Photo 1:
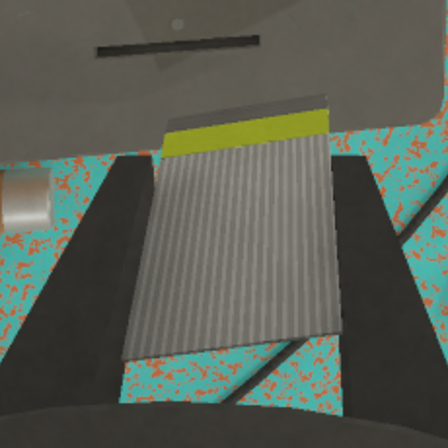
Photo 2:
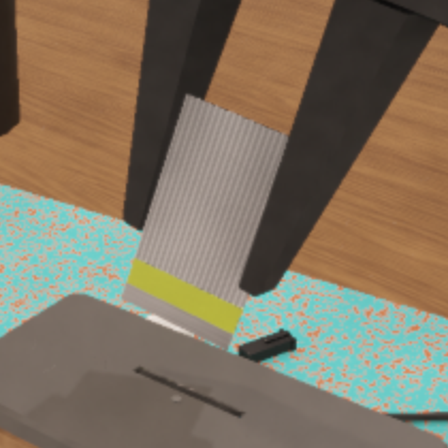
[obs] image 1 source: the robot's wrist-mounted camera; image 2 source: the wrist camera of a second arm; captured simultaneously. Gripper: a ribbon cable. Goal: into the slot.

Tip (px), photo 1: x=247, y=108
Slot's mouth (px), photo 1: x=179, y=46
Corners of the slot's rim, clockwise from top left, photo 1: x=95, y=47, x=259, y=35, x=259, y=45, x=96, y=58
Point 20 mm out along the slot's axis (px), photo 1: x=187, y=90
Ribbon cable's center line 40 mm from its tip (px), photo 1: x=233, y=305
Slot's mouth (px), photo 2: x=187, y=391
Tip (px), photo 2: x=173, y=323
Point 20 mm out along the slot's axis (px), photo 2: x=191, y=308
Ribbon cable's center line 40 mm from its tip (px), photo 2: x=236, y=147
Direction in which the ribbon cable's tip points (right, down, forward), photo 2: [-0.25, 0.81, 0.52]
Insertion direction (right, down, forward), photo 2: [0.04, 0.81, 0.59]
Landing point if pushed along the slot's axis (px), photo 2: x=173, y=357
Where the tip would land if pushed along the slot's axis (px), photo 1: x=240, y=88
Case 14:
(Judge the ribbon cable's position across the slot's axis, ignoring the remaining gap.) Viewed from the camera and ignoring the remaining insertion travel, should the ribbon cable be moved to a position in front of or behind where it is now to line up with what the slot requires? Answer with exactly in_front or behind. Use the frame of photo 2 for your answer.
in_front
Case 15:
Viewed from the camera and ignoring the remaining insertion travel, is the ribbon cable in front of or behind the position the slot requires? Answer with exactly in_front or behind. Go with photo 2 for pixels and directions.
behind
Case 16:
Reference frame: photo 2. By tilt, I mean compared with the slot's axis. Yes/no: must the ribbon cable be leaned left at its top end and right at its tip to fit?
yes
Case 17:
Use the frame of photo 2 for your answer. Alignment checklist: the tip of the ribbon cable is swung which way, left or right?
left
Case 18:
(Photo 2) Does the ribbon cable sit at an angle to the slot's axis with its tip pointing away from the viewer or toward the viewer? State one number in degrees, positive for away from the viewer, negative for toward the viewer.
-5
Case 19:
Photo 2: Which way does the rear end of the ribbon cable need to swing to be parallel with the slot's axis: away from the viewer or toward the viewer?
Toward
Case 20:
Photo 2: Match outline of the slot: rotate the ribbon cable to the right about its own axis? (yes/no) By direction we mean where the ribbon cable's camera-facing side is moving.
No
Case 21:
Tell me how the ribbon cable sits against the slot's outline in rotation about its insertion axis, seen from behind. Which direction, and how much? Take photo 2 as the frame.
Counterclockwise, 11 degrees
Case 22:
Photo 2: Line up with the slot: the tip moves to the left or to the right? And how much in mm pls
Right, 3.4 mm
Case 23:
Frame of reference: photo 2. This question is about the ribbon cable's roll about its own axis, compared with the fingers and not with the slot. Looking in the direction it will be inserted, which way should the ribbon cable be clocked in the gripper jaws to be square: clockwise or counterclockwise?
Clockwise
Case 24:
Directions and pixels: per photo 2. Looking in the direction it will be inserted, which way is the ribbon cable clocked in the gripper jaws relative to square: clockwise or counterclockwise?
Counterclockwise
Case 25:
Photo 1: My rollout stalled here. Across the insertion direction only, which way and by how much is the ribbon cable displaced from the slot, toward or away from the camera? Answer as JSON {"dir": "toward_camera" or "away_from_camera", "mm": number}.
{"dir": "away_from_camera", "mm": 10.0}
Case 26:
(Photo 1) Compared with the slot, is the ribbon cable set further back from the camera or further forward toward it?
Further back
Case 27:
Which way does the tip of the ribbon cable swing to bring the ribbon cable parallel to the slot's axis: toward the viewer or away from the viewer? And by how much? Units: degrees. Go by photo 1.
Away, 11°
